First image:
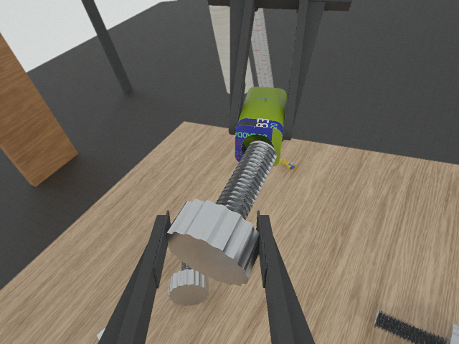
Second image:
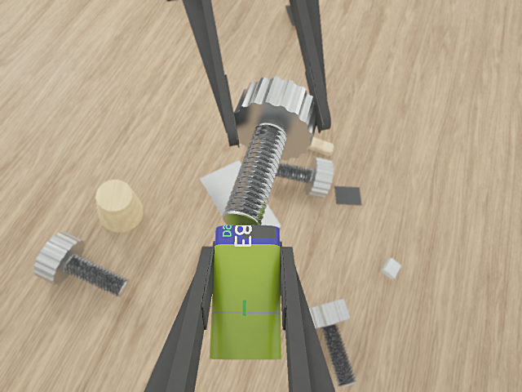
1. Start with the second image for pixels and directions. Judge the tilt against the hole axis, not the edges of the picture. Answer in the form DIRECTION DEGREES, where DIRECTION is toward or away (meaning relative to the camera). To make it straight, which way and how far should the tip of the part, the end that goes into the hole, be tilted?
away 11.1

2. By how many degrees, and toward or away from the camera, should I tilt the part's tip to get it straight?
11.1 degrees, away from the camera.

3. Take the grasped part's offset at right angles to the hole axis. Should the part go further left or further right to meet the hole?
right

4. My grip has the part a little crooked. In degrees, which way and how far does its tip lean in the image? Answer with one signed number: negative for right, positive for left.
15.4°

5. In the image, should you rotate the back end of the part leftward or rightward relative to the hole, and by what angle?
Leftward, 15.4°

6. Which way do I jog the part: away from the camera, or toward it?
away

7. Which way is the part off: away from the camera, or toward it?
toward
